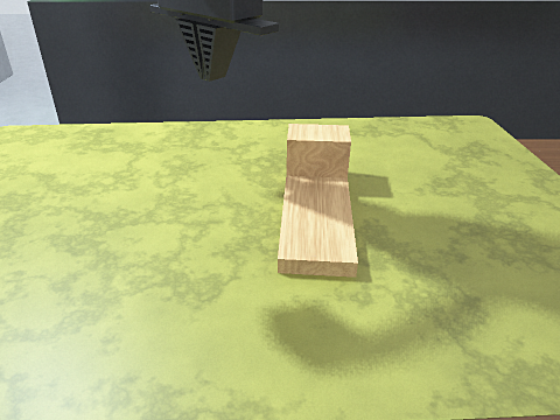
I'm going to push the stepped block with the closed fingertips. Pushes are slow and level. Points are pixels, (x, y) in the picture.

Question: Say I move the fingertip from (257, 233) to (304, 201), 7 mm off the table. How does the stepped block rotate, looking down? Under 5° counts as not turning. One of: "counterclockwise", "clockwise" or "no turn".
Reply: counterclockwise
